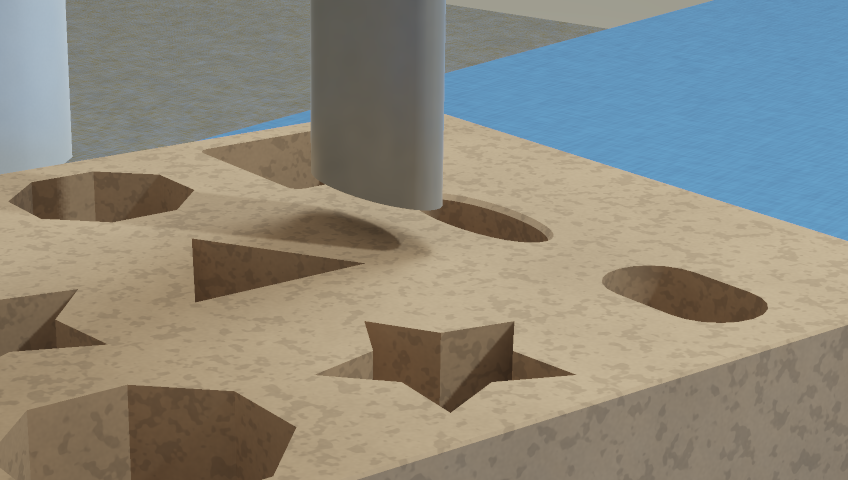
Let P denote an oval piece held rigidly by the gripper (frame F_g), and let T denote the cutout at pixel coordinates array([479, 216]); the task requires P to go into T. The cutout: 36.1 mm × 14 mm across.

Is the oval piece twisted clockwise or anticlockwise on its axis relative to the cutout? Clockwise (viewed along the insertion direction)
anticlockwise

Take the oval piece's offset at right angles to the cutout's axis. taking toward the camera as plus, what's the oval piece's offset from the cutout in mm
+9.8 mm

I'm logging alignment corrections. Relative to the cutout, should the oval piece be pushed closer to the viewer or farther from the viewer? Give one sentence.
It should be pushed farther from the viewer.

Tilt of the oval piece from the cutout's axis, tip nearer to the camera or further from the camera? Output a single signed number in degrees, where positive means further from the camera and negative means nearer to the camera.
0

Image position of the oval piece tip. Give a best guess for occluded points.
(374, 187)

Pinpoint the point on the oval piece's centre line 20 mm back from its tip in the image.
(375, 81)

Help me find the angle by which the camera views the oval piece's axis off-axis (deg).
74

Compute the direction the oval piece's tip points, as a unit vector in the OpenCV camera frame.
[-0.01, 0.95, 0.31]

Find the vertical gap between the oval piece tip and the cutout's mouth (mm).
8.4

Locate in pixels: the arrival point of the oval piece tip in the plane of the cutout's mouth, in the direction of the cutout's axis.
(374, 230)

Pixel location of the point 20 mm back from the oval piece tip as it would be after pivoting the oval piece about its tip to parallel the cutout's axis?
(375, 81)
